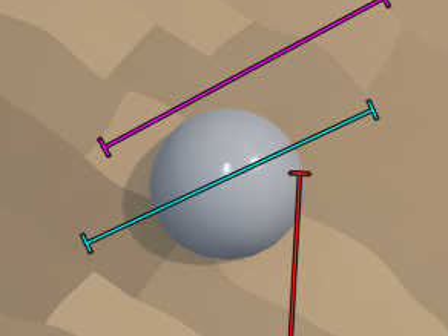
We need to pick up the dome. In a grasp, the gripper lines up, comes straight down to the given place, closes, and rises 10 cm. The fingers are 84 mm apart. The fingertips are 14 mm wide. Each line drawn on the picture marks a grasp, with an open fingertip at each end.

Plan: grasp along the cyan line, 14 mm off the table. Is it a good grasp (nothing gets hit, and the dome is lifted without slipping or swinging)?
No.
